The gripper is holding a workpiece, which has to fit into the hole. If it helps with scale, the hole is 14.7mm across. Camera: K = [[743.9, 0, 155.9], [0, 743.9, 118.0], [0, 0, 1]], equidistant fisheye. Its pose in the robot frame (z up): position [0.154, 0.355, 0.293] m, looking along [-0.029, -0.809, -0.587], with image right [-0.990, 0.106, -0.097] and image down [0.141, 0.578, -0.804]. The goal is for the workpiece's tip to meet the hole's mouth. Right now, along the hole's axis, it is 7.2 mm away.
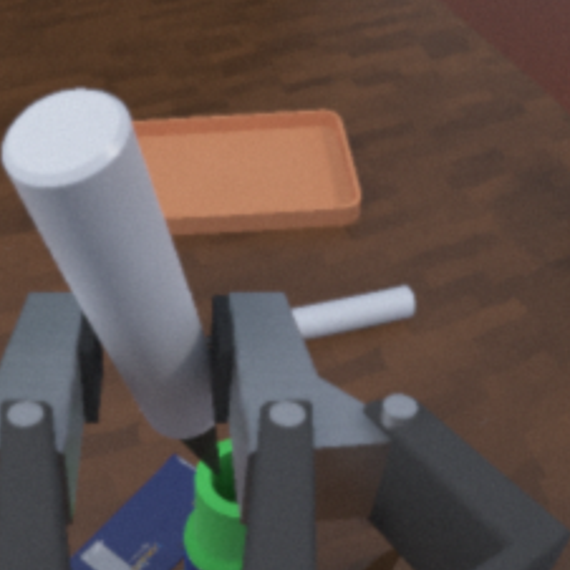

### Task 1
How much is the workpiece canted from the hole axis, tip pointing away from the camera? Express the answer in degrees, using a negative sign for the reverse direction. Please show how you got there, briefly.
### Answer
Tip at (216, 470)
50 mm back along its center line: (174, 380)
If it were straight, that would be at (225, 369)
The difference has a component of 15.2 px closer to the camera
At about 4.78 px/mm, that's 15.2 / 4.78 = 3.2 mm
Its rear end leans asin(3.2 / 50) = 4° that way, so its tip points farther from the camera
Answer: 4
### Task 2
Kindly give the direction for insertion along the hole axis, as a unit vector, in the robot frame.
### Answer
[0.05, -0.09, -0.99]
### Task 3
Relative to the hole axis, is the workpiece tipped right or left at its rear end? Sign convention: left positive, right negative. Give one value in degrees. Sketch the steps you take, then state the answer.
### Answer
Tip at (216, 470)
50 mm back along its center line: (174, 380)
If it were straight, that would be at (225, 369)
The difference has a component of 48.9 px left
At about 5.55 px/mm, that's 48.9 / 5.55 = 8.8 mm
Its rear end leans asin(8.8 / 50) = 10° that way, so its tip points right
Answer: 10
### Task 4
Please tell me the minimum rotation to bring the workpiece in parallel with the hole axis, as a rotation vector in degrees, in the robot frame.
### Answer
[1, -11, 1]
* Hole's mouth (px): (239, 476)
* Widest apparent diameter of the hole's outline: 60 px
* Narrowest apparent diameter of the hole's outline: 53 px
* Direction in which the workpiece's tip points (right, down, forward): [0.22, 0.71, 0.67]
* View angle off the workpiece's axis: 21 degrees
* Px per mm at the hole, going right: 4.1
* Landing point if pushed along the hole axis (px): (215, 481)
